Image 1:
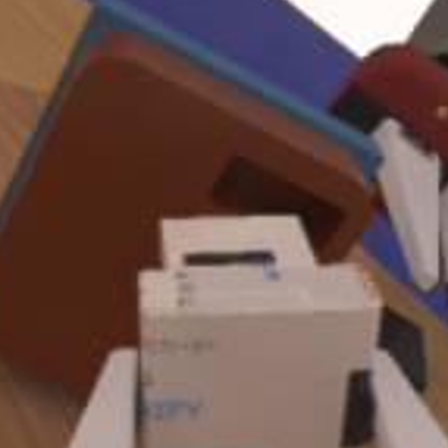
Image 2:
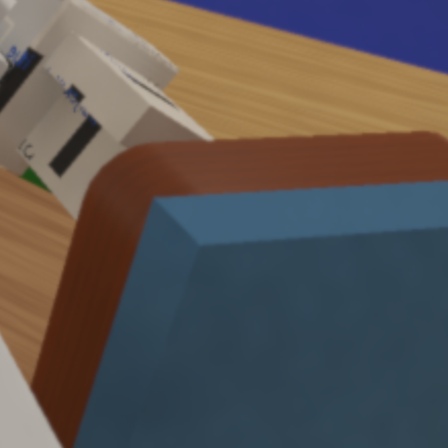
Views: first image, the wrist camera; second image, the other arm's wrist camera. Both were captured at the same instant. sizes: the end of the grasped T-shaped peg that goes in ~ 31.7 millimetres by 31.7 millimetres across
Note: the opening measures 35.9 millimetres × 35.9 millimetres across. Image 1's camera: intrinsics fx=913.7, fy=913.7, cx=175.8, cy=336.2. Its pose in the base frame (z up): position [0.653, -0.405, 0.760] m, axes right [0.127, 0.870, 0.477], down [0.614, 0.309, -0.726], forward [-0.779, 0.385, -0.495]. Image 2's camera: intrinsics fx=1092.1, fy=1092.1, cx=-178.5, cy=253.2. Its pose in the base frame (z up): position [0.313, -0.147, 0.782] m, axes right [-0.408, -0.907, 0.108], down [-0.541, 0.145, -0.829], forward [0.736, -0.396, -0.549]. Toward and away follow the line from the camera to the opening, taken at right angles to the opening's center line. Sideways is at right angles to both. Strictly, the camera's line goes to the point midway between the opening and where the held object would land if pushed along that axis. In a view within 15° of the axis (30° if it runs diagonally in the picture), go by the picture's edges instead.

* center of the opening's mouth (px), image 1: [257, 236]
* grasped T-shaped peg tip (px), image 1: [227, 277]
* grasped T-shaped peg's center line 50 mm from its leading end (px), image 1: [256, 400]
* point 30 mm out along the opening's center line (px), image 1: [266, 294]
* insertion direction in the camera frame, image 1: [0.00, -0.56, 0.83]
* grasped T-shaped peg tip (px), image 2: [145, 186]
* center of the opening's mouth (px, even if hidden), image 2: [173, 256]
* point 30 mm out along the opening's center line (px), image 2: [103, 181]
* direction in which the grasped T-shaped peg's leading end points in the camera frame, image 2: [0.31, 0.60, -0.74]
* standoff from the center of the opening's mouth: 28.4 mm
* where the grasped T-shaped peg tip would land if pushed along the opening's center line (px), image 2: [215, 257]
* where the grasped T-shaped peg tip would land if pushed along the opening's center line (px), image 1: [222, 223]
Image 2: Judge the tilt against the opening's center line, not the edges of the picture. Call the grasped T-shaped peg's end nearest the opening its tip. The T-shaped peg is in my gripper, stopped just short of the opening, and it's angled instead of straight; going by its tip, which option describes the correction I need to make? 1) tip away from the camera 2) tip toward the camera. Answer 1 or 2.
2
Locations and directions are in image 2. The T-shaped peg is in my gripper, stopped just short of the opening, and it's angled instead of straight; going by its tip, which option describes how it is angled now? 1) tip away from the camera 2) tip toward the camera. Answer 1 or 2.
1
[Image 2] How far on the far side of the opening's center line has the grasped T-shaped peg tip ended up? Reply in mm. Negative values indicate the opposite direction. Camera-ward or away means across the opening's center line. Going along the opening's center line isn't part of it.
8.6
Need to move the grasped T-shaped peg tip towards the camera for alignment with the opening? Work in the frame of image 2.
yes
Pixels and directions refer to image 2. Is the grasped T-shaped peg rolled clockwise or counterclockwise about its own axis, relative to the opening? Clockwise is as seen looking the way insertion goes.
counterclockwise
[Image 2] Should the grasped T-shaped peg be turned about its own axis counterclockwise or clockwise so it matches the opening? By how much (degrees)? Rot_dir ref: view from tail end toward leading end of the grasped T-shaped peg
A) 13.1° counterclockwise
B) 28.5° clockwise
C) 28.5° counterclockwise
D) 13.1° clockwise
B
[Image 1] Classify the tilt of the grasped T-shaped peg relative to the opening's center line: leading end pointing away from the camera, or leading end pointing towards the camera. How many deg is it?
away, 1.0°
